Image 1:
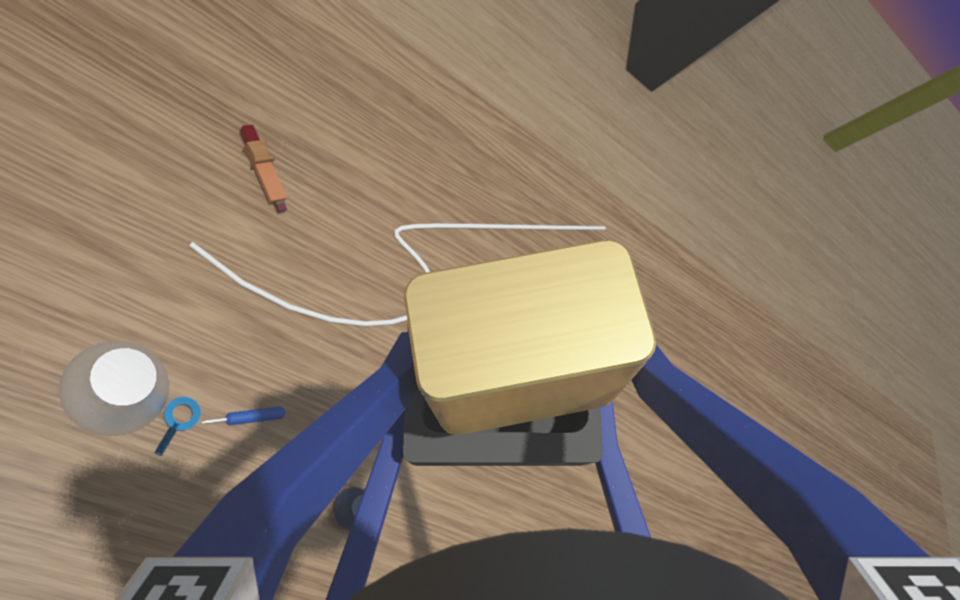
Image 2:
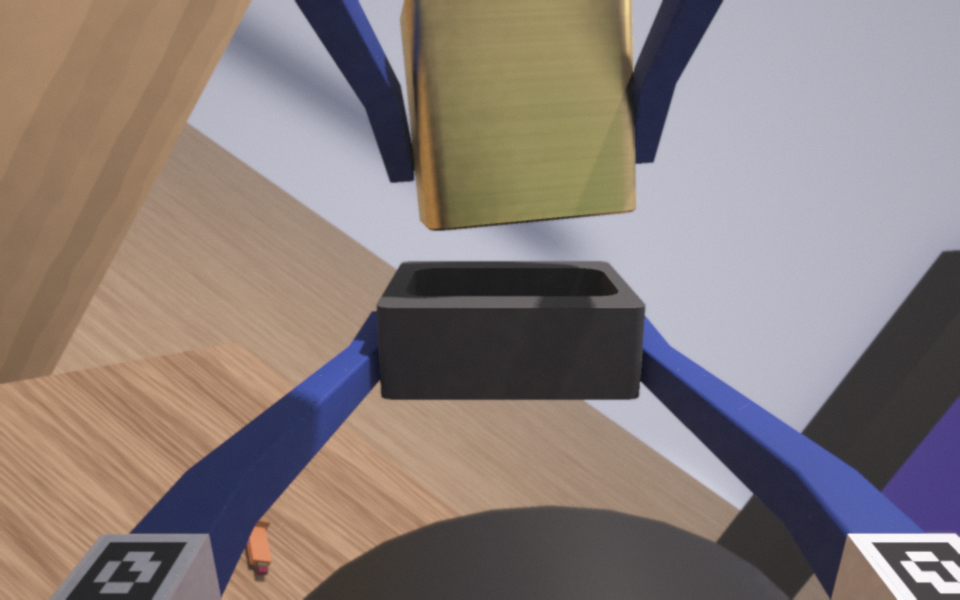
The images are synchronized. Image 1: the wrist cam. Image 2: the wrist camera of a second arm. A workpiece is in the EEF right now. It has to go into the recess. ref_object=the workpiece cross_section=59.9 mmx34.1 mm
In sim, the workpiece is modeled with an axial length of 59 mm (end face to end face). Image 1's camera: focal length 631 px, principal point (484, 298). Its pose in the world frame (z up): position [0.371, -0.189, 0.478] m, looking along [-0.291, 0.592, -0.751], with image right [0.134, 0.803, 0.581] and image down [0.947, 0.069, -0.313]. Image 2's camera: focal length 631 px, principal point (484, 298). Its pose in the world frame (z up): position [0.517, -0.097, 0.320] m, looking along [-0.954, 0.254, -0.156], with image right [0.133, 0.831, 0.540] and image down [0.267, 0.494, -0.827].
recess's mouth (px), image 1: (505, 384)
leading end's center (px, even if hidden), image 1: (521, 371)
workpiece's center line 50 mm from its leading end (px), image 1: (526, 326)
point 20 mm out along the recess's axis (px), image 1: (510, 374)
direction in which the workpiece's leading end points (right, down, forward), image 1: [0.03, 0.34, 0.94]
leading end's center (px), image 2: (524, 216)
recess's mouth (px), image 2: (510, 280)
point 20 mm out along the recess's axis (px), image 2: (511, 214)
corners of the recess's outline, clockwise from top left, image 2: (416, 268), (600, 268), (623, 296), (402, 296)
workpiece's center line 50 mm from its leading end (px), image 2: (512, 36)
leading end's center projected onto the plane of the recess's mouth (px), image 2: (523, 280)
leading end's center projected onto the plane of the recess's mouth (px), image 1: (515, 381)
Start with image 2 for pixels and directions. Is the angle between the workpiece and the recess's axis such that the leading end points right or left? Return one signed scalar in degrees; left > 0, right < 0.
-5
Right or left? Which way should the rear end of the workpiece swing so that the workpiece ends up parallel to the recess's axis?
right
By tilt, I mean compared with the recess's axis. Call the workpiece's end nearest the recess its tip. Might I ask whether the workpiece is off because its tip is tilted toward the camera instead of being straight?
Yes
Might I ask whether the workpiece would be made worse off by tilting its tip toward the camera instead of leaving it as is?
Yes
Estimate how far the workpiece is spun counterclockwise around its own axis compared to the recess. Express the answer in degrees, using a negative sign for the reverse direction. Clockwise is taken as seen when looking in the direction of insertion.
11
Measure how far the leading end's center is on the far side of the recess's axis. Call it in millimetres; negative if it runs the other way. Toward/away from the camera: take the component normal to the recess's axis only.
1
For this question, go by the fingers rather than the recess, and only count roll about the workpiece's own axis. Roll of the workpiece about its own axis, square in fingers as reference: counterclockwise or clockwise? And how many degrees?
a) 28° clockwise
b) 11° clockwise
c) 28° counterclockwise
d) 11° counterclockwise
d
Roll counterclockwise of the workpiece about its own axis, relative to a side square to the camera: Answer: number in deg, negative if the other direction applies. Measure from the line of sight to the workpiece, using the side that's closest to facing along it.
14
